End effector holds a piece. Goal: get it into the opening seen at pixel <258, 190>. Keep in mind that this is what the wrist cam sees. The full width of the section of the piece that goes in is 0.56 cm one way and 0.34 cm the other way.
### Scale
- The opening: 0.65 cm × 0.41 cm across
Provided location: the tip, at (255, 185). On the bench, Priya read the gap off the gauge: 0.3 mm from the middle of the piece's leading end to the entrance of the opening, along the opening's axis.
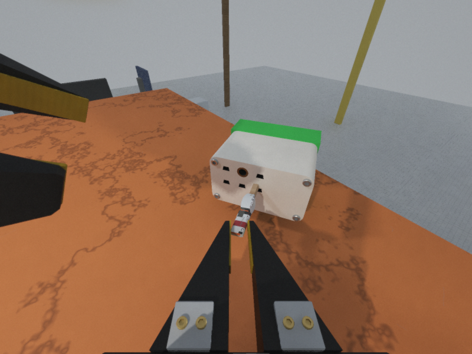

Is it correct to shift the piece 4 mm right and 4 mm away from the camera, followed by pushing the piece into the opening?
Not yet. Tilt the piece's back end 3° toward the camera, pivoting on its tip. Twist it 7° clockwise, as seen from its back end. Then make that move, and push it straight in.
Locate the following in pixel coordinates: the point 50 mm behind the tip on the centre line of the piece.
(237, 232)
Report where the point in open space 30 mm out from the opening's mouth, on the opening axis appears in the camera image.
(248, 214)
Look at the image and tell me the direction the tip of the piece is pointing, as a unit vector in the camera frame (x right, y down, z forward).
[0.35, -0.62, 0.70]
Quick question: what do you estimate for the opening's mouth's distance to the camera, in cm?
17.7 cm
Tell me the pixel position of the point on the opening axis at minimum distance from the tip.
(258, 190)
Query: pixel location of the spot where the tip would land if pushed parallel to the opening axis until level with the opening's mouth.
(256, 185)
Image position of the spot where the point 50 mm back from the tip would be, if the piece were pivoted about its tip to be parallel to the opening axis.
(236, 229)
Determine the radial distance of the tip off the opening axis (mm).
6 mm
